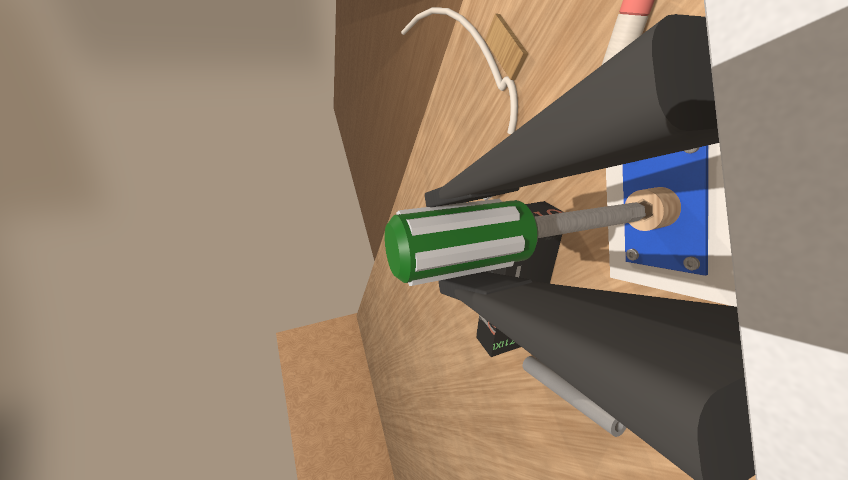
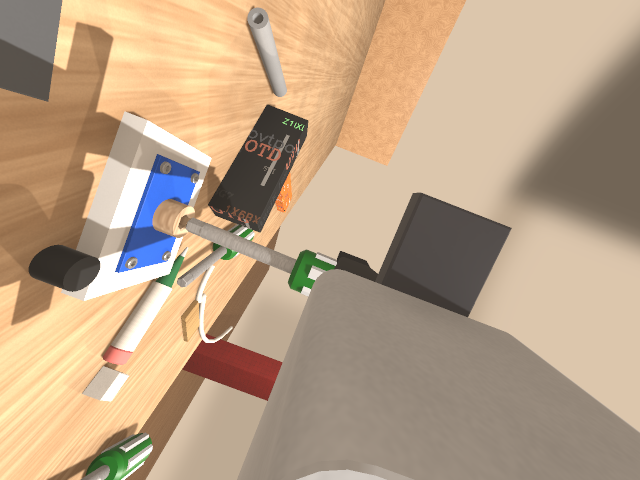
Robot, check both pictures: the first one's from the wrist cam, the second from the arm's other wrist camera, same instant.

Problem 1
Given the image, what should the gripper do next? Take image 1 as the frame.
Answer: Twist the gripped screwdriver 6 degrees clockwise, as seen from its rear end. Then guide it straight in.

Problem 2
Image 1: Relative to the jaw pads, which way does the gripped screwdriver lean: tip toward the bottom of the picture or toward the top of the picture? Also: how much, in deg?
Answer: 2 degrees down

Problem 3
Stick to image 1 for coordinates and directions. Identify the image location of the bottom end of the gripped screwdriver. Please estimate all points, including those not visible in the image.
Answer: (638, 211)

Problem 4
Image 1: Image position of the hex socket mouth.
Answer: (642, 210)

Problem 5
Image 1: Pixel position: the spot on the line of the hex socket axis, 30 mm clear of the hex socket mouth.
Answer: (599, 219)

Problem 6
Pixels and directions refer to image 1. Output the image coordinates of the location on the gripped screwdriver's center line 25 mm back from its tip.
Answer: (601, 217)

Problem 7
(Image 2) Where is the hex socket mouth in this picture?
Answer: (184, 222)

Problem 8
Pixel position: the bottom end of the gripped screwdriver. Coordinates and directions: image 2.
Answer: (189, 224)

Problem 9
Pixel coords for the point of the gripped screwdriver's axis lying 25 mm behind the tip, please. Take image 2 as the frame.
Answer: (227, 239)

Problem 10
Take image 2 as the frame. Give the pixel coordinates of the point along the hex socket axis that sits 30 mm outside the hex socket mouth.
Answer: (229, 239)

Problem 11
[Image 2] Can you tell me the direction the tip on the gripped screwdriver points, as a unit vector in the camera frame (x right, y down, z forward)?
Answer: [-0.92, -0.38, -0.04]

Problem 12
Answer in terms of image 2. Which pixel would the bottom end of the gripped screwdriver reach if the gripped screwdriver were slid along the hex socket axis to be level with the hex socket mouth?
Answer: (184, 222)

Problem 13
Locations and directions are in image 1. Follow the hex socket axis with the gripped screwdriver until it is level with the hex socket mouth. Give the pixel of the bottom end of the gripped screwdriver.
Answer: (642, 210)

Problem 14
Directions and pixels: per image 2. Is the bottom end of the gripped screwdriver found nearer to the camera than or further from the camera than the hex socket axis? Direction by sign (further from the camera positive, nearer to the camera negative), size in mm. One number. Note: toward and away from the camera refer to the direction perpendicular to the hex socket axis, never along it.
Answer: 0
